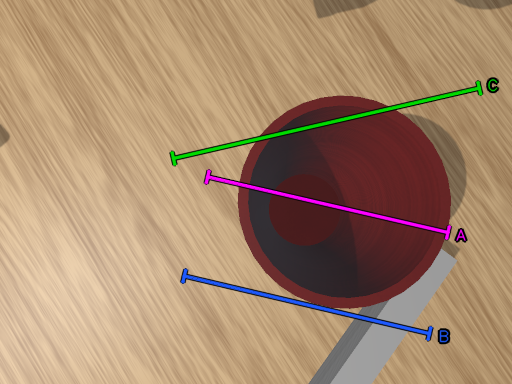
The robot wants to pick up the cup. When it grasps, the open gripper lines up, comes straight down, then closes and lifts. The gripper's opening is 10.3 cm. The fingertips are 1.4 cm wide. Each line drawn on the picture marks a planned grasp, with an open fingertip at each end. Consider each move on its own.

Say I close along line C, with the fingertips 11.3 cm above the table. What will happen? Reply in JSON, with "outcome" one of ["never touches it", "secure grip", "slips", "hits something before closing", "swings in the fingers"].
{"outcome": "never touches it"}

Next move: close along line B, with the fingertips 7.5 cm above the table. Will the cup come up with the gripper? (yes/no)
no
